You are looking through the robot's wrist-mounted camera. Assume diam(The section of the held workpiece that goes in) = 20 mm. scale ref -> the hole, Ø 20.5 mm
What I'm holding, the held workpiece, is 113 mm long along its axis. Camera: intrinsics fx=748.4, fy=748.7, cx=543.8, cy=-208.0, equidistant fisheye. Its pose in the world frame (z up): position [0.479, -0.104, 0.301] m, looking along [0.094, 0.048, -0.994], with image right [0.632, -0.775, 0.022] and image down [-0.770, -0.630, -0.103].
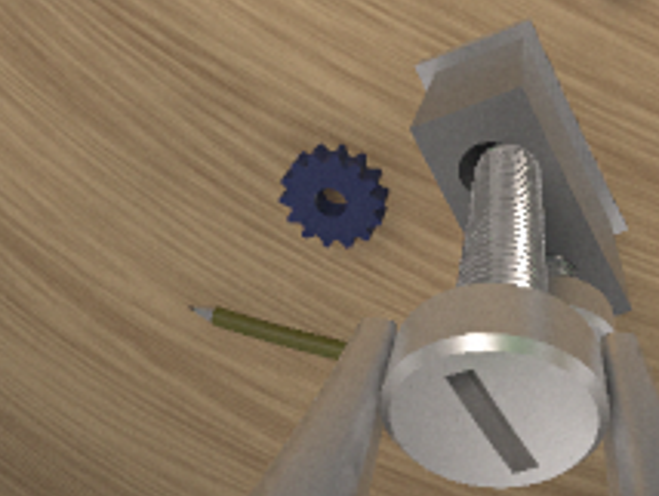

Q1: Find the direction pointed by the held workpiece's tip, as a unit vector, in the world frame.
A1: [0.00, 0.00, -1.00]
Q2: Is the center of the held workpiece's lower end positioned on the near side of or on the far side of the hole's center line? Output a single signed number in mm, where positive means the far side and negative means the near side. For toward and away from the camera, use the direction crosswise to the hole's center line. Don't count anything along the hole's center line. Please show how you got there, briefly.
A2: Tip at (508, 172), hole at (490, 171)
Gap along the axis ≈ 10.7 mm
Pushed straight in, it lands at (509, 159)
Its miss has a component of 13.2 px to the near side
Scale that way ≈ 2.84 px/mm
Offset = 13.2 / 2.84 = 4.6 mm
Final answer: -4.6
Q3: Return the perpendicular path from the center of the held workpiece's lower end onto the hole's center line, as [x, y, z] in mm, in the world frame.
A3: [-6.8, 1.9, 0.0]
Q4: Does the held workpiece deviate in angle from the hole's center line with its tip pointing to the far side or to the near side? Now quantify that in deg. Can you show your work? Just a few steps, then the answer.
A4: If it were straight, the held workpiece would be seen about 23° from end-on
It's seen about 24° from end-on
Its rear end leans 24 - 23 = 1° to the far side, so its tip points to the near side
Final answer: 1° to the near side
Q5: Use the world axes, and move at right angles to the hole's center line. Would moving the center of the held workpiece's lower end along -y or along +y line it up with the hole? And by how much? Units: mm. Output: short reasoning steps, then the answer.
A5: Move right ≈ -5.4 mm, along [0.56, -0.83, 0.00]
Move to the far side ≈ 4.6 mm, along [-0.83, -0.56, 0.00]
y: -5.4 × -0.83 + 4.6 × -0.56 = 1.9 mm
Final answer: 1.9 mm +y
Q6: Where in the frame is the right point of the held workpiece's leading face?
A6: (538, 175)
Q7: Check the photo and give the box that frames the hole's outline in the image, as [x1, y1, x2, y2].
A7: [458, 142, 523, 199]
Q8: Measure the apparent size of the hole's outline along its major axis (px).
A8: 65
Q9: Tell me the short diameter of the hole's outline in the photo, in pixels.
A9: 57
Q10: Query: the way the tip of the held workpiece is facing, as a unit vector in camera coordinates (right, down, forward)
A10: [-0.02, 0.10, 1.00]
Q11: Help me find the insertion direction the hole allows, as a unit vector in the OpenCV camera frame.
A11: [-0.02, 0.10, 0.99]
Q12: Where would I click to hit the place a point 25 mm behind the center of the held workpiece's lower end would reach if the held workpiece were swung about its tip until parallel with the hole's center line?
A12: (506, 208)
